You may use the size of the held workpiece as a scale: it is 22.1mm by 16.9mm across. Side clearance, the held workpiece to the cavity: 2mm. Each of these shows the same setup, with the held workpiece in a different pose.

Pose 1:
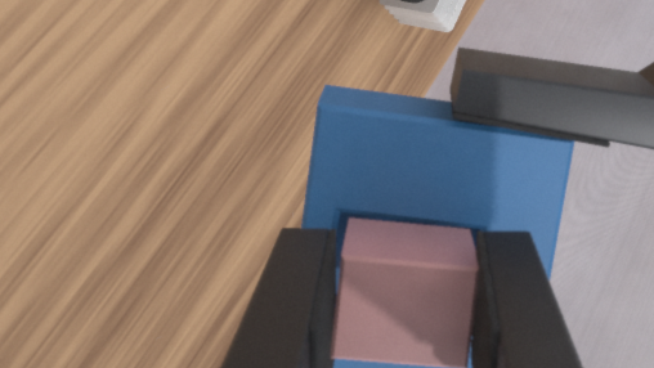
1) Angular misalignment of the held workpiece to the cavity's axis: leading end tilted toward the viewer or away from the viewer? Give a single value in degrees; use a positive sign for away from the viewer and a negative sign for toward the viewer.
5.2

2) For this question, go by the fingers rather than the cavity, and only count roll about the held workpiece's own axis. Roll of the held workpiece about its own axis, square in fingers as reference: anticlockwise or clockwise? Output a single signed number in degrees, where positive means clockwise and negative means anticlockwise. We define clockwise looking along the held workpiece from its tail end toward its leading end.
4.8
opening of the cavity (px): x=402, y=275
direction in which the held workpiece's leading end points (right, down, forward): [-0.07, -0.07, 0.99]
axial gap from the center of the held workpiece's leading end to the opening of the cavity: 1.1 mm

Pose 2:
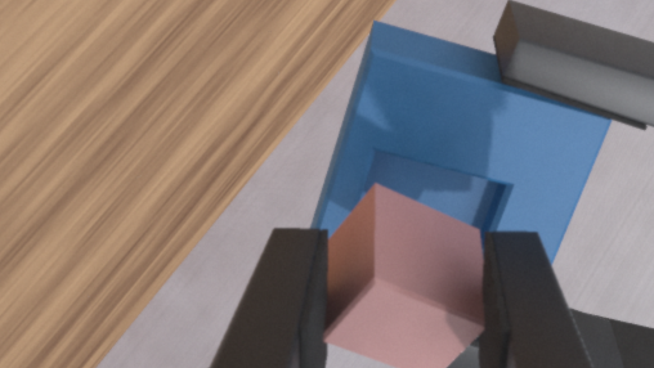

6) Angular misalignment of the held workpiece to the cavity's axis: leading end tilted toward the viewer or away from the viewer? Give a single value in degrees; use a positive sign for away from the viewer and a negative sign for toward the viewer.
-13.2

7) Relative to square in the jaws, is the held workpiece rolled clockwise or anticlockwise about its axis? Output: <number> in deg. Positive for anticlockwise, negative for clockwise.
-31.7
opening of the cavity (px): x=425, y=217
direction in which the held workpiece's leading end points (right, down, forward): [-0.08, -0.55, 0.83]
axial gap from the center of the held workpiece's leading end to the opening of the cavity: 9.4 mm

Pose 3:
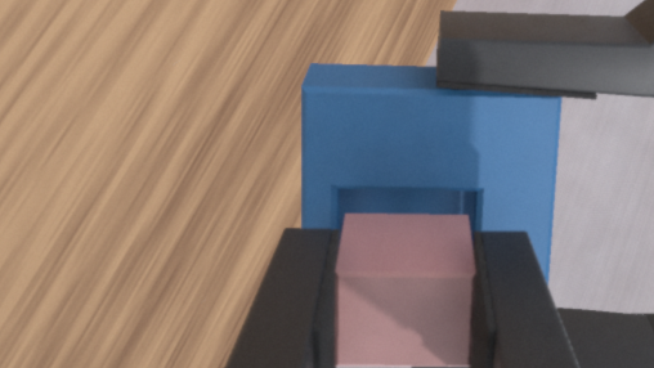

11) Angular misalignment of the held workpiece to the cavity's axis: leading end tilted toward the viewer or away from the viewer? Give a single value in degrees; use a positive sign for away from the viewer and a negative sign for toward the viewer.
0.0

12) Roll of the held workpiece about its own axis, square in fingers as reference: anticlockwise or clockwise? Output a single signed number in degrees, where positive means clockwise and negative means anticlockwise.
0.0
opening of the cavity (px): x=406, y=243
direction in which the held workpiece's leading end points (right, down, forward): [-0.06, -0.24, 0.97]
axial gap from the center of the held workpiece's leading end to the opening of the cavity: 4.4 mm

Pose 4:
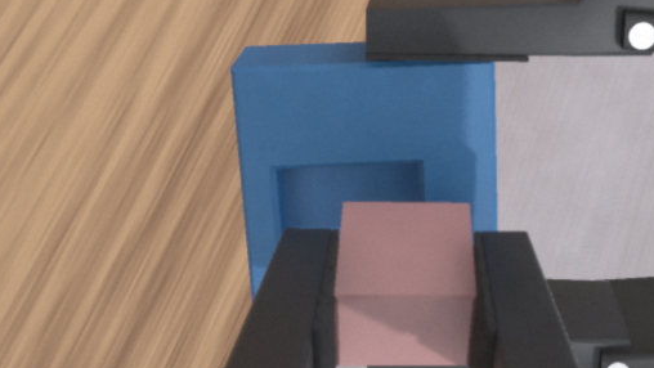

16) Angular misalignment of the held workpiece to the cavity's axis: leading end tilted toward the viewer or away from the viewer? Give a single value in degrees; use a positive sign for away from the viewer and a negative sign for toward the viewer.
-18.2

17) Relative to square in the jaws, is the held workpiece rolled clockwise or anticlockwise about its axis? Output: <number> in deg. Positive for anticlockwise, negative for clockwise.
-0.1
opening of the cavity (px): x=349, y=220
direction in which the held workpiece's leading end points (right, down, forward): [-0.05, -0.53, 0.85]
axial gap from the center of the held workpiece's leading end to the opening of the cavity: 5.5 mm

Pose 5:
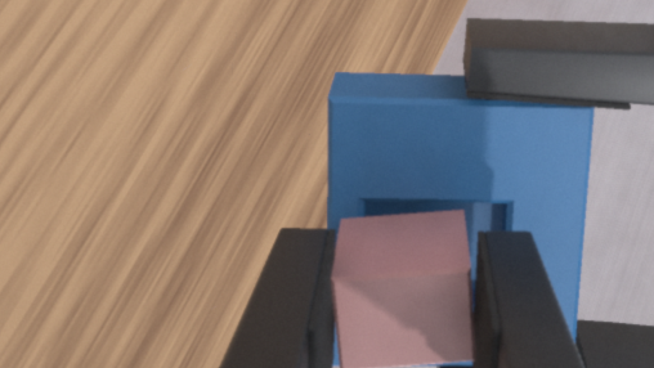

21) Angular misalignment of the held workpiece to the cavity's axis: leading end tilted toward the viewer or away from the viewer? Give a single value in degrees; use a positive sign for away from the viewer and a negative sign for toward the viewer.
0.0

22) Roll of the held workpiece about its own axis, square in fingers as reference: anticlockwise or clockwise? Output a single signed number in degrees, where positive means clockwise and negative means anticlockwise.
-5.6
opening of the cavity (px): x=434, y=257
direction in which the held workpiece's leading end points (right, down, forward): [-0.06, -0.24, 0.97]
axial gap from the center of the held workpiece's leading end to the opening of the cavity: 0.2 mm

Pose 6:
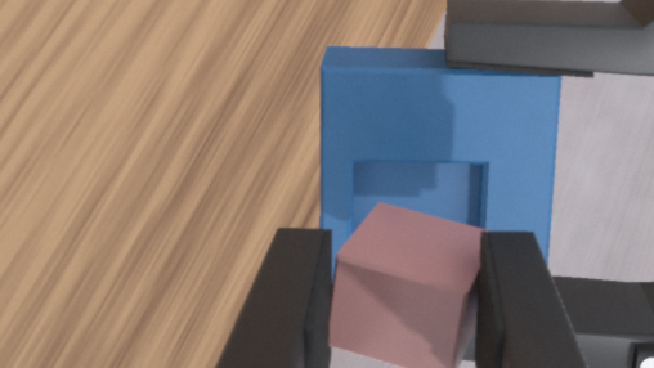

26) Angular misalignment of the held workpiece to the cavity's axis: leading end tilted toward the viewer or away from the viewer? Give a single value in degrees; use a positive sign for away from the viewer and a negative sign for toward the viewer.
1.5

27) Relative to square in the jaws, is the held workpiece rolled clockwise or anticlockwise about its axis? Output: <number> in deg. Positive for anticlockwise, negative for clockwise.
-6.6
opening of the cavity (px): x=417, y=213
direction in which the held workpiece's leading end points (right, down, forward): [0.24, -0.22, 0.95]
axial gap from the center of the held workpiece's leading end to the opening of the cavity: 18.0 mm

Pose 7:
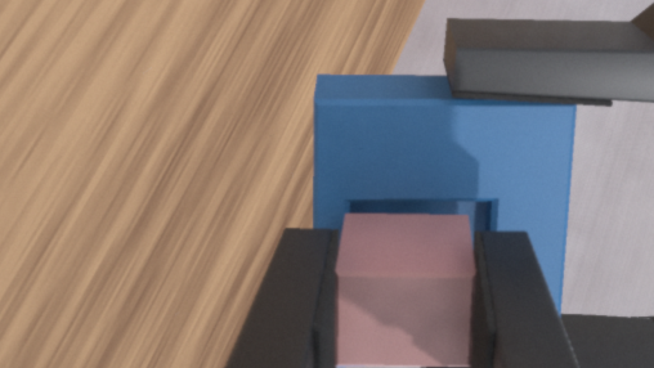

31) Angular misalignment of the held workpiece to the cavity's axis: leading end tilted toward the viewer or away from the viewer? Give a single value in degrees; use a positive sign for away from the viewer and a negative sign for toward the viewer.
0.5

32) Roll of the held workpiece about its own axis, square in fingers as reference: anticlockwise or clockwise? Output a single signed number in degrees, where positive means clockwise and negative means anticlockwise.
0.0
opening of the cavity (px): x=420, y=256
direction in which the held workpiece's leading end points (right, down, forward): [-0.06, -0.24, 0.97]
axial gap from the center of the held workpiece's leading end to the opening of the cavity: 1.2 mm

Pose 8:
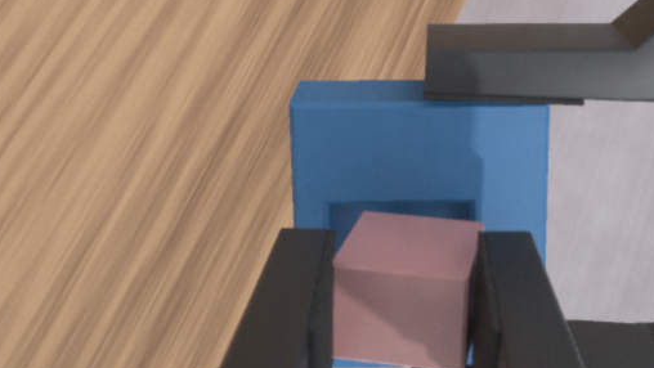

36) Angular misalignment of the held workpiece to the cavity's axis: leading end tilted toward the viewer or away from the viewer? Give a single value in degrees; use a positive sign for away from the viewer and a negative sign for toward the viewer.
0.6

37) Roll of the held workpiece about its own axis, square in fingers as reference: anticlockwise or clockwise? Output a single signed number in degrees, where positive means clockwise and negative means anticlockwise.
0.0
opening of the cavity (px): x=399, y=257
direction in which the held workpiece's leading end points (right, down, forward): [0.14, -0.19, 0.97]
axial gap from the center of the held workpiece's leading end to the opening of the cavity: 3.7 mm
